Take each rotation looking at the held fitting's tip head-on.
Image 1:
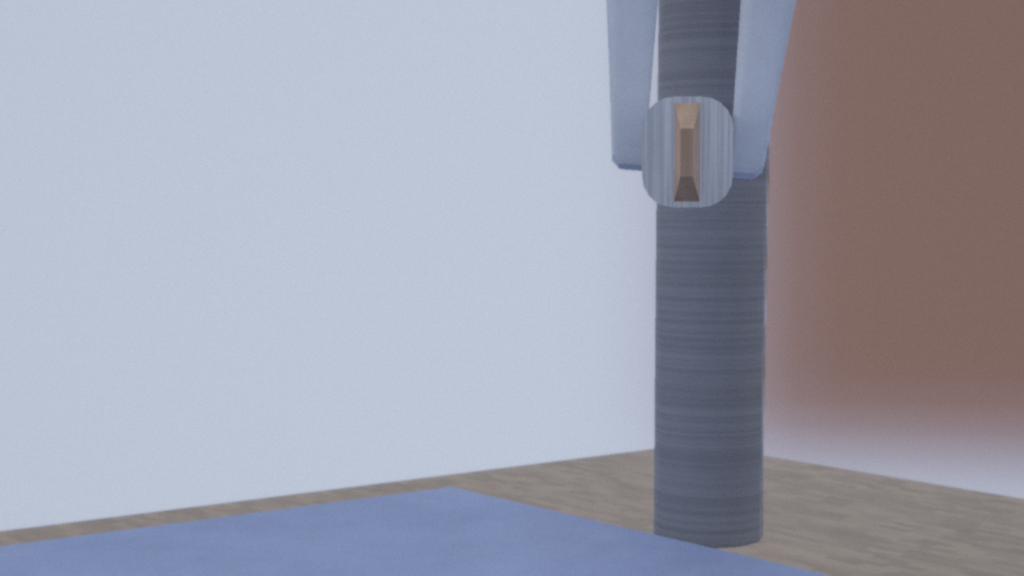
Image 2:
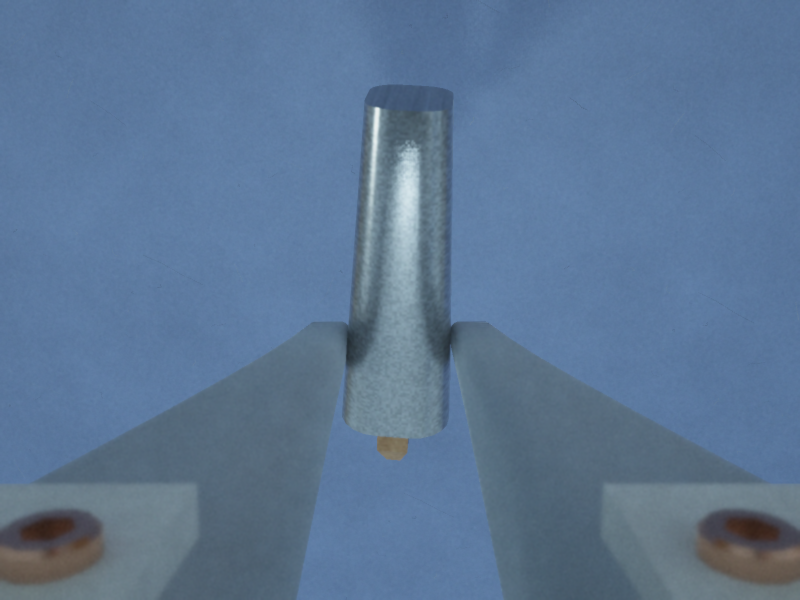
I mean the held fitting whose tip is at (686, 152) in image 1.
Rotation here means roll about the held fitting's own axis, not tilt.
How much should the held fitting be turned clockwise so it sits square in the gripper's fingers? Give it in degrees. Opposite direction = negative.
+4
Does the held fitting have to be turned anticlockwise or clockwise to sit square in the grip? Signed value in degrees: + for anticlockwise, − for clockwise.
-4
